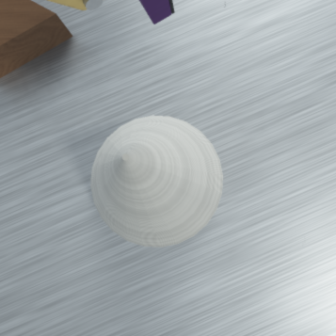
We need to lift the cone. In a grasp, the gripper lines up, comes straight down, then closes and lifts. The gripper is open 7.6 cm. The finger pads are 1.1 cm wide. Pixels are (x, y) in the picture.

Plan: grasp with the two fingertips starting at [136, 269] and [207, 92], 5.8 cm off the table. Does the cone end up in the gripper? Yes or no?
No
